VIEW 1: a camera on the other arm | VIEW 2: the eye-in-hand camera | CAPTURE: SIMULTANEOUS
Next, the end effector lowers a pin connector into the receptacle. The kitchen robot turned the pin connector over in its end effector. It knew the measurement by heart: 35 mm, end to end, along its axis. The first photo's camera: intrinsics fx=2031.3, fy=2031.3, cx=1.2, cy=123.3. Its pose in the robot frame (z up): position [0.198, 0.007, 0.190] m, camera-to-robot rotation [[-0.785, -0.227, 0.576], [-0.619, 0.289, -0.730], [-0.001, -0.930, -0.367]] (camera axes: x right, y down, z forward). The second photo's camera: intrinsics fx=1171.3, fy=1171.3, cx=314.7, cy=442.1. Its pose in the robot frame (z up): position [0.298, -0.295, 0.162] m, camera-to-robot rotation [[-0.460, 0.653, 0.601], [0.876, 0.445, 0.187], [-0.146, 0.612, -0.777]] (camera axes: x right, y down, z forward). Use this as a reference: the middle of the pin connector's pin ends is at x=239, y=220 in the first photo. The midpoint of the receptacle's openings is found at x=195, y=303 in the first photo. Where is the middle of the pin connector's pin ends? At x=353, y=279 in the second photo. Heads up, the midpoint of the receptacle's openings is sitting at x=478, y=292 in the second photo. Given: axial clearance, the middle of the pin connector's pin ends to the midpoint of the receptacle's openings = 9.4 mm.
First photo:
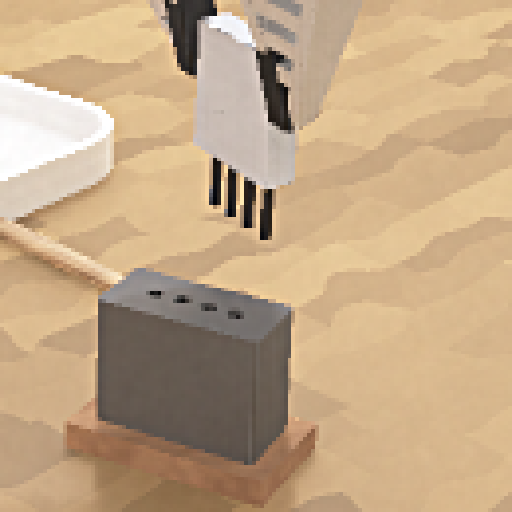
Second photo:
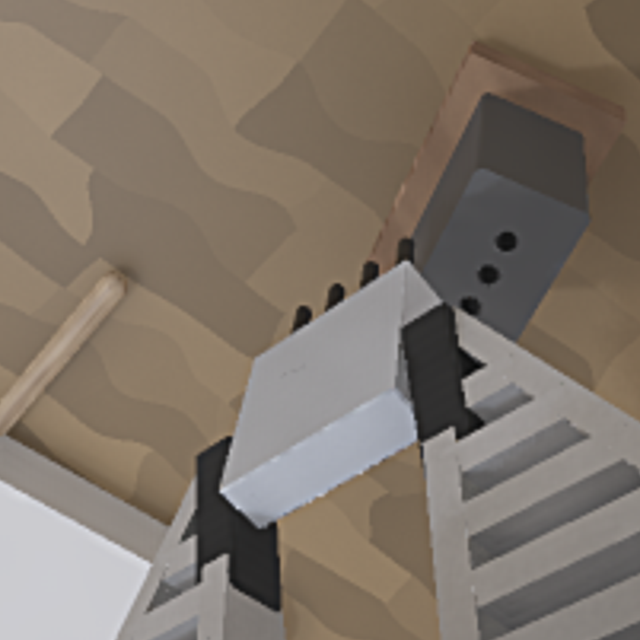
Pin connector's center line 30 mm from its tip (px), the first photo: x=249, y=61
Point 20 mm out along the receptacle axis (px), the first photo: x=199, y=195
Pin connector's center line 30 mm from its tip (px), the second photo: x=328, y=432
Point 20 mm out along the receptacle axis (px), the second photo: x=472, y=384
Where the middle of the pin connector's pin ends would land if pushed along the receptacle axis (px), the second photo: x=363, y=241
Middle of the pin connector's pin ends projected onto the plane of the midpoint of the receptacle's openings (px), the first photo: x=237, y=269
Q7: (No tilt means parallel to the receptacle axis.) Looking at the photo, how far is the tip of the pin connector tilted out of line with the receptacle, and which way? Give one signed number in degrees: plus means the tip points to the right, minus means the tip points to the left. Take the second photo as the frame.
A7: -2.1°
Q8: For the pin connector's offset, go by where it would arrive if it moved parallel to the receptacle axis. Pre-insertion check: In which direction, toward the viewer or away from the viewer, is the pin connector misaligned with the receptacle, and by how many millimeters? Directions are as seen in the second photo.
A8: Toward the viewer, 4.8 mm
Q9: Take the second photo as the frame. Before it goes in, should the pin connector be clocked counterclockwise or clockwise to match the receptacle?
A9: counterclockwise
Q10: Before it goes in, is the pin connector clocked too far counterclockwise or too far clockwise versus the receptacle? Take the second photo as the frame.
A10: clockwise
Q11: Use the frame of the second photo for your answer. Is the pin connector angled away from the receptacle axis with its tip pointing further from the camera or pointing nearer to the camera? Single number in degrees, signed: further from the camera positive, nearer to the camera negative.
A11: 1.1
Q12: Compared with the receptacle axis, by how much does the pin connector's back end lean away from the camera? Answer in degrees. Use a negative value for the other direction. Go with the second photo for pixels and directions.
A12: -1.1
